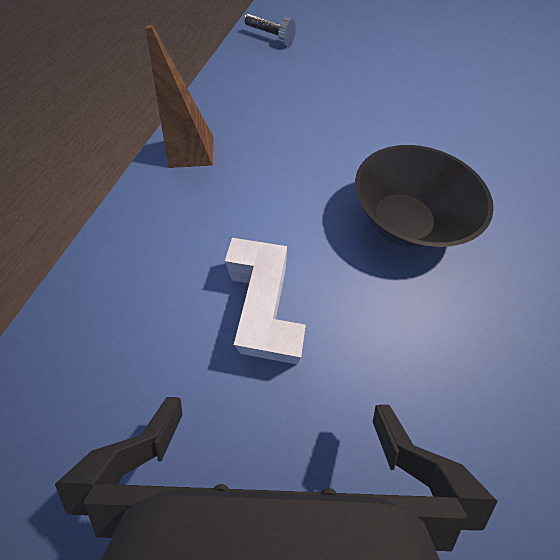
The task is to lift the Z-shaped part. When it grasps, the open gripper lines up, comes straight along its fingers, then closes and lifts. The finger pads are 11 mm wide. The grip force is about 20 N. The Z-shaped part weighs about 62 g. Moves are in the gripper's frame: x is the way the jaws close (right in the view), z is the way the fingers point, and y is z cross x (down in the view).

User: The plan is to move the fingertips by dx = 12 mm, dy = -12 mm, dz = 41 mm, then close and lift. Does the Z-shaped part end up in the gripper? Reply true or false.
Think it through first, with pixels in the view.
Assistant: Open fingertips: [221, 341] and [373, 346]
Their height above the table: 15 mm
Way in: clear.
The fingers overlap it by 19 mm from their tips.
Width at the pads: 40 mm
Once gripped, the pads press on it head-on.
Weight: about 62 g
Center of mass: [264, 299]
The pads can hold that.
Answer: true
